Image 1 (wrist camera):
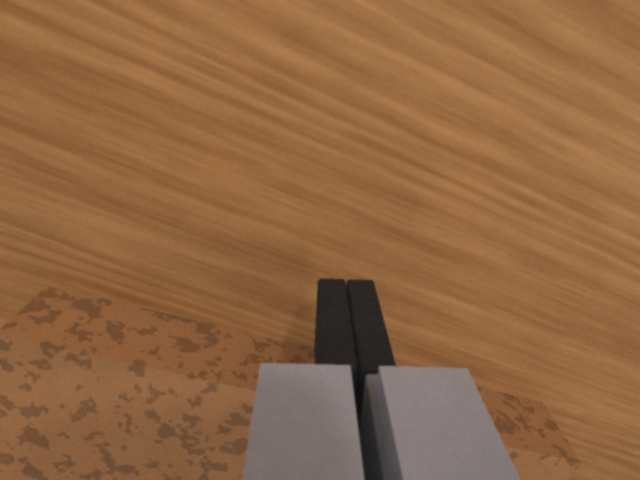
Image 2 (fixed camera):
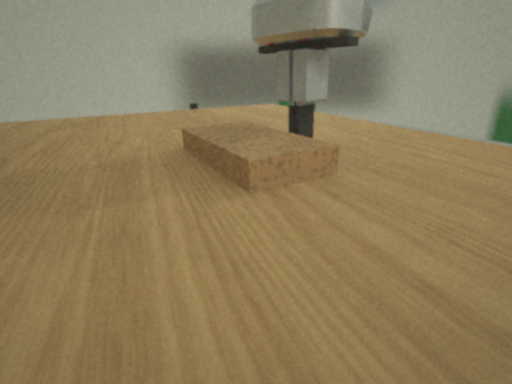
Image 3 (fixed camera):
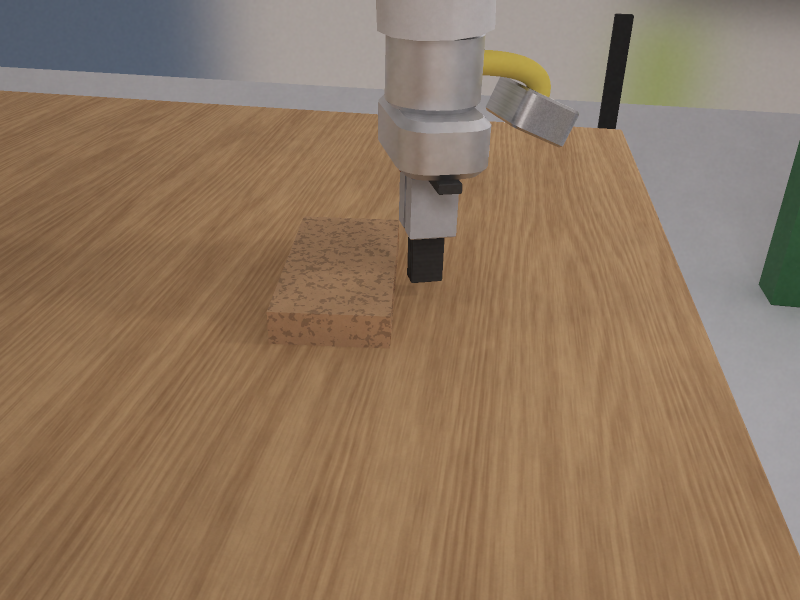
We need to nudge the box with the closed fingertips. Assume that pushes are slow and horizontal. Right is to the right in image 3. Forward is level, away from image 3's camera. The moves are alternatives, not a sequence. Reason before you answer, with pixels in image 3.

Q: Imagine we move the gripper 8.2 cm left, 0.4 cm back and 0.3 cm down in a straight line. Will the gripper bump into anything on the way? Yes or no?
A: Path of the gripper's tip: [424, 277] to [295, 281]
Height above the table: 1.1 cm to 0.8 cm
After 0.9 cm, a finger hits the box at [394, 274].
Answer: Yes

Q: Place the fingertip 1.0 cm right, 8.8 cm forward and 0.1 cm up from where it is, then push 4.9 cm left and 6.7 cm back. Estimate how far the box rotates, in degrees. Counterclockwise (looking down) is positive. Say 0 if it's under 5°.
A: Center of mass: [341, 274]
Path: [434, 223] to [365, 260]
Looking along the push, its line passes 0.1 cm left of the center of mass.
The fingertip meets that side 56° from head-on, so it slides along it, and the force ends up right of the center of mass.
That turns it counterclockwise.
Answer: 15
